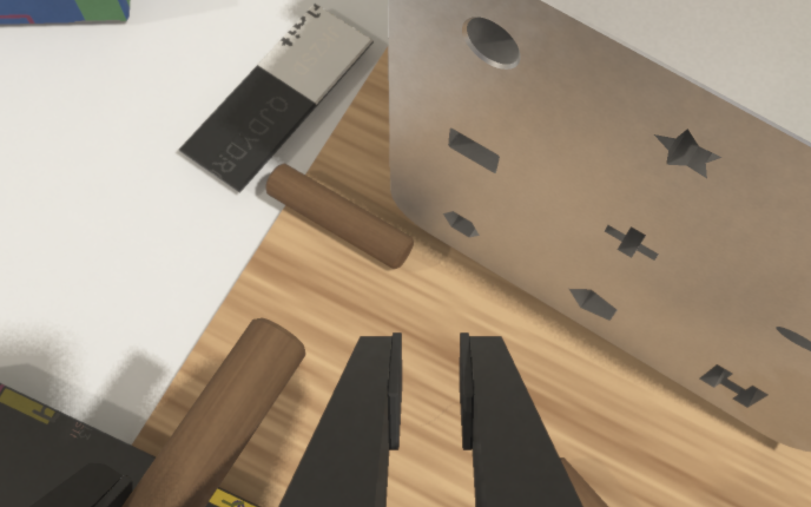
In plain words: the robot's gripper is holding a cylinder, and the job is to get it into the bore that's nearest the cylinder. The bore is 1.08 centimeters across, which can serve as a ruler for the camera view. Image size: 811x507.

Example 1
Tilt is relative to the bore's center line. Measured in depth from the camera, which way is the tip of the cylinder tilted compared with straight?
Away from the camera
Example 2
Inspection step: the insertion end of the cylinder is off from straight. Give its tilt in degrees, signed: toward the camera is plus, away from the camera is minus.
-2°
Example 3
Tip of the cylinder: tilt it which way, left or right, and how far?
2° to the right
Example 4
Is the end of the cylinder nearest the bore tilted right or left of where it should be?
left
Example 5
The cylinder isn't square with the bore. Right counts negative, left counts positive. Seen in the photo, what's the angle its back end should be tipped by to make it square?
2°
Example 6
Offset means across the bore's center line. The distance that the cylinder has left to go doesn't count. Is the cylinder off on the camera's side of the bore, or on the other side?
the other side
